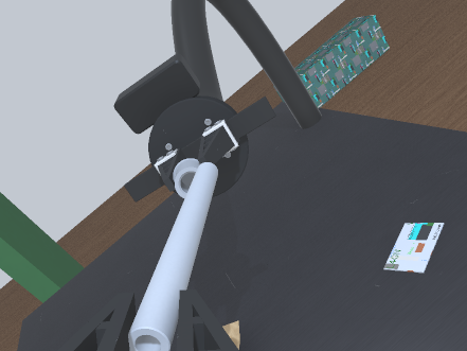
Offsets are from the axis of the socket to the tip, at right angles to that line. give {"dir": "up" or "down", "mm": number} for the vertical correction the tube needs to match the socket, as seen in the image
{"dir": "down", "mm": 9.1}
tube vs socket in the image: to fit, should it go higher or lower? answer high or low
low
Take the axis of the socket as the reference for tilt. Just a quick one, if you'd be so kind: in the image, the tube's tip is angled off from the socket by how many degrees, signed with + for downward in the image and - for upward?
-11°
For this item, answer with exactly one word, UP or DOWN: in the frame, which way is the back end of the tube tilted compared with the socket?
DOWN
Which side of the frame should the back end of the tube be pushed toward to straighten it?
Right
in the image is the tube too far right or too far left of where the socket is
too far right
